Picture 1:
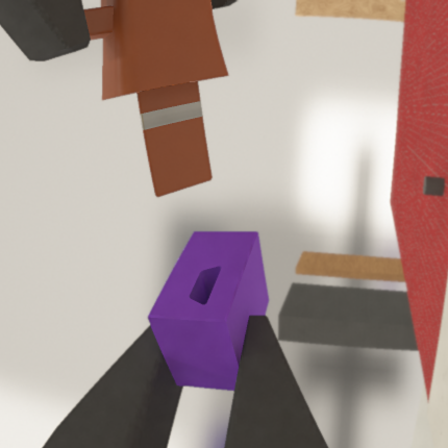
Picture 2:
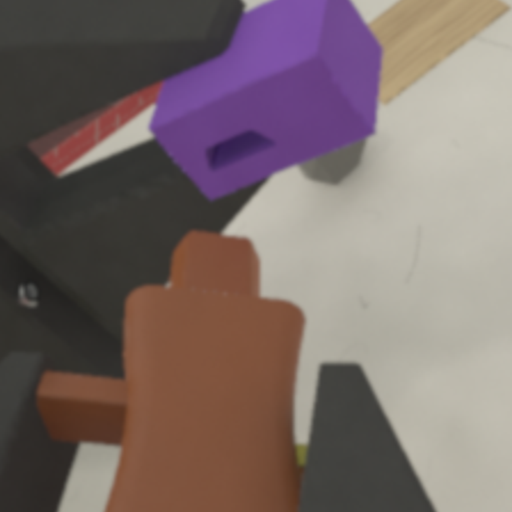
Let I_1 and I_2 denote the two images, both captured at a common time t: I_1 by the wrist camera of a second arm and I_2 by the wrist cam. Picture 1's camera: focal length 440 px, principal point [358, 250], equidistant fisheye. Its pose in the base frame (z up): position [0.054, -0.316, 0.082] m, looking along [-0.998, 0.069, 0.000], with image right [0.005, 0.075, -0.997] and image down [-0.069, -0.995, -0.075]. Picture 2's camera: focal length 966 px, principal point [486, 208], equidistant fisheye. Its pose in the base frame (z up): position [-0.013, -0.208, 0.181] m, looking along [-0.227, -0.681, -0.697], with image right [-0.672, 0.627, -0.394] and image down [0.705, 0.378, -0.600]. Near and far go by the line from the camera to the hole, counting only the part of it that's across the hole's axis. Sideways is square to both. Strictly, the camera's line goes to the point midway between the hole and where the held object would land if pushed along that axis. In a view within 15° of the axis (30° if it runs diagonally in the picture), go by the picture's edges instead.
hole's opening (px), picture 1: [204, 284]
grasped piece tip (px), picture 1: [181, 187]
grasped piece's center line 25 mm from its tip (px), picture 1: [158, 36]
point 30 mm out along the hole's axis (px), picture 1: [169, 129]
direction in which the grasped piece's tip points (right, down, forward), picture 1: [0.07, 0.91, 0.40]
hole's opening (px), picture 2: [235, 148]
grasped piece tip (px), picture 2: [218, 245]
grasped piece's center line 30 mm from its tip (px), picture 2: [209, 432]
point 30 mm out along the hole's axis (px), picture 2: [197, 323]
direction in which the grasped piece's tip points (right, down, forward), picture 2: [-0.18, -0.57, 0.80]
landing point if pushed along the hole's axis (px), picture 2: [242, 140]
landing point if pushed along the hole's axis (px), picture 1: [203, 278]

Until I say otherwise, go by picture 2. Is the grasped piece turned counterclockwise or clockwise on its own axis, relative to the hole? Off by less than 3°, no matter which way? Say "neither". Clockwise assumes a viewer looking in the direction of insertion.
clockwise

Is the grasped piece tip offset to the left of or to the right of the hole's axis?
right

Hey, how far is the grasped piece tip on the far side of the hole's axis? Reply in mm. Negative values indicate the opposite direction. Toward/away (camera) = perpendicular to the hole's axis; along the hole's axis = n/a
-1.8

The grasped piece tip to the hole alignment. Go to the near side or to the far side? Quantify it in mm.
far side, 1.8 mm

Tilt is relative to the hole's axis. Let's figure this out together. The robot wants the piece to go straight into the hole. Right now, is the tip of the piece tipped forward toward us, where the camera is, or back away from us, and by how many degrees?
Back away from us, 11.5 degrees.

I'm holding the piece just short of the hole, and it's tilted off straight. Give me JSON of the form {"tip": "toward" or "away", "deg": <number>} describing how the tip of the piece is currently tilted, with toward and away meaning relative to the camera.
{"tip": "away", "deg": 11.5}

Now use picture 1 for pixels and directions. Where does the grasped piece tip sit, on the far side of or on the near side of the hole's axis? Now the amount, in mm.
far side, 1.9 mm
